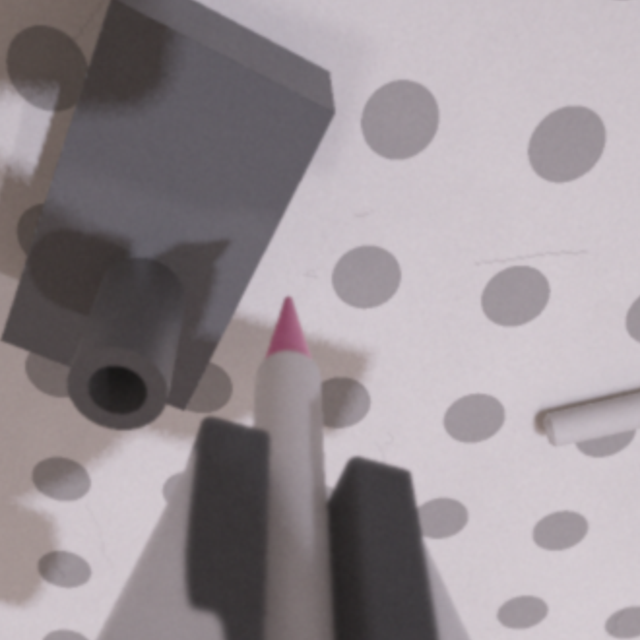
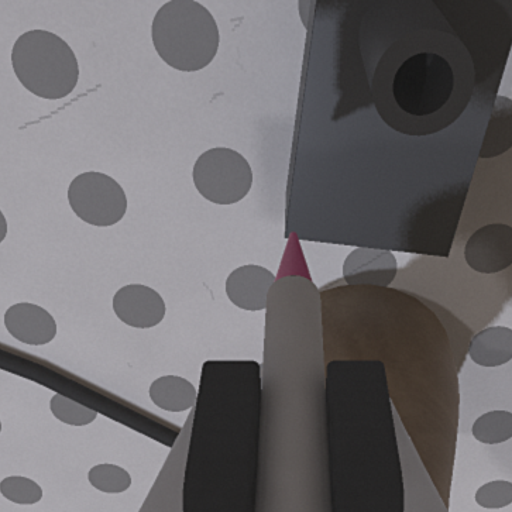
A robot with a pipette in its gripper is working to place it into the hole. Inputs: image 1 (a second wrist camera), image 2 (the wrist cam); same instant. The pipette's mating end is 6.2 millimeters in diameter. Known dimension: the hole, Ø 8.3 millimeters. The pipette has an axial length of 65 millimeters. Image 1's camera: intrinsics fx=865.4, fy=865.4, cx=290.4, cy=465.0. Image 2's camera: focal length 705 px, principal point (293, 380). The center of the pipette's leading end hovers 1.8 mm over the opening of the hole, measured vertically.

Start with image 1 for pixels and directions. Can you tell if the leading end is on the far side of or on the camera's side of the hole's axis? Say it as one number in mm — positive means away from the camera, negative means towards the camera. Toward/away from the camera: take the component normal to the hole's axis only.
-19.3
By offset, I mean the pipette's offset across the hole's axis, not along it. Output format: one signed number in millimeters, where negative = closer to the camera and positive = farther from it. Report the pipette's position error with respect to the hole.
-19.3
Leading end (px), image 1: (288, 300)
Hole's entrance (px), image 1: (117, 390)
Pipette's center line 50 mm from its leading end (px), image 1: (287, 590)
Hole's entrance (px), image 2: (423, 84)
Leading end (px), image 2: (293, 235)
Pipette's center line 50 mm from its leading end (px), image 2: (293, 469)
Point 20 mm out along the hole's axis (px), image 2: (447, 137)
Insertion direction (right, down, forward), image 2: [0.00, -0.63, 0.78]
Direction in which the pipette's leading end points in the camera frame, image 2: [0.00, -0.63, 0.78]
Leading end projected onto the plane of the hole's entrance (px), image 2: (293, 230)
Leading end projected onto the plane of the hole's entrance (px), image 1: (288, 293)
